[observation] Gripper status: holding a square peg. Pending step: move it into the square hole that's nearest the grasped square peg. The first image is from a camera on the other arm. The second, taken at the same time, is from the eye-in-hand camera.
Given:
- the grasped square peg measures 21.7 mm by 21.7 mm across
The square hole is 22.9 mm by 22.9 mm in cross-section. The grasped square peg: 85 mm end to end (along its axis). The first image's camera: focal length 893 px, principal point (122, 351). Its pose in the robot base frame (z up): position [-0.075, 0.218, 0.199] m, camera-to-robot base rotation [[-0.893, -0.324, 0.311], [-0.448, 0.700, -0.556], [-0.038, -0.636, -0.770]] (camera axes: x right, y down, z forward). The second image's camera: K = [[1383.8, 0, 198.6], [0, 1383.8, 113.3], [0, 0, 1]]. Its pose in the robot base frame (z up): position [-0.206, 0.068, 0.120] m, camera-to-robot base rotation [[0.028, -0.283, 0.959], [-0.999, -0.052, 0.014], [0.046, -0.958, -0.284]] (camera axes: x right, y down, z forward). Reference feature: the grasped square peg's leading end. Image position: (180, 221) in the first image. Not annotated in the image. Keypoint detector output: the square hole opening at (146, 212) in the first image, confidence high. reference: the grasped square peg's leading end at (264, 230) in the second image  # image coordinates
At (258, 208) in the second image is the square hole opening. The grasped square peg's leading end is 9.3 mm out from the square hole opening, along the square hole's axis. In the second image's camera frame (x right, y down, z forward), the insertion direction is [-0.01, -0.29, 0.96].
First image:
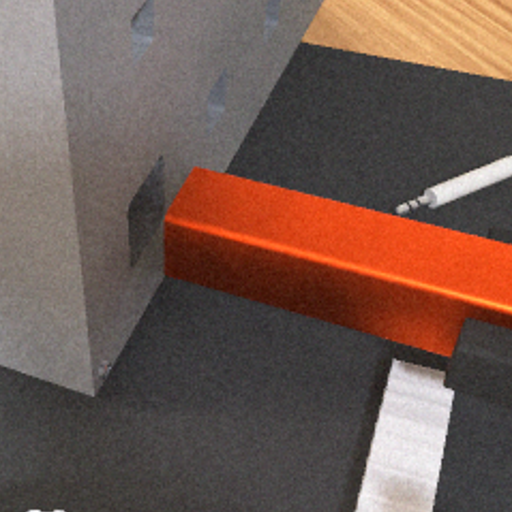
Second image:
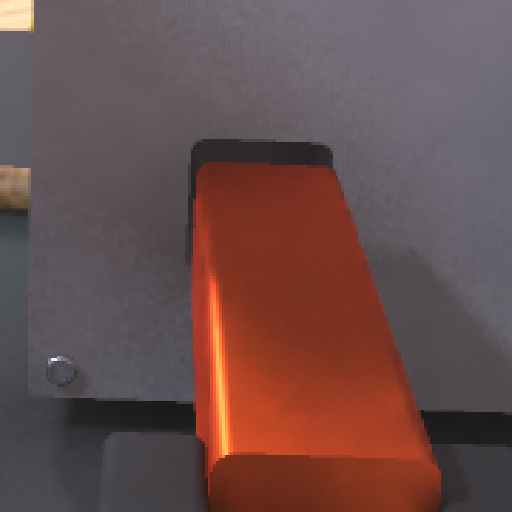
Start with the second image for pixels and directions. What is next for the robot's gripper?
It's lined up and straight, so slide it straight in.
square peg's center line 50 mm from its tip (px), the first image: (372, 272)
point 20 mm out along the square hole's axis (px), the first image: (219, 232)
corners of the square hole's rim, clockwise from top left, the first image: (163, 151), (163, 218), (130, 272), (127, 206)
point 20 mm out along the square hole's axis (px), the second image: (266, 256)
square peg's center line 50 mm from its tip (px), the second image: (290, 383)
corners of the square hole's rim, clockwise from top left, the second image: (191, 138), (334, 143), (324, 276), (184, 271)
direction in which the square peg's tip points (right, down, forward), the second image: [-0.02, -0.29, 0.96]
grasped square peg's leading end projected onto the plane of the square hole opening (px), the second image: (260, 209)
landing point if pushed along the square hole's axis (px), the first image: (147, 212)
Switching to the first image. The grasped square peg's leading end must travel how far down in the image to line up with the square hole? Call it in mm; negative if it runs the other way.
0
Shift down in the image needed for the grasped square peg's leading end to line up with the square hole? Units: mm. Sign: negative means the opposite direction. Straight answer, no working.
0
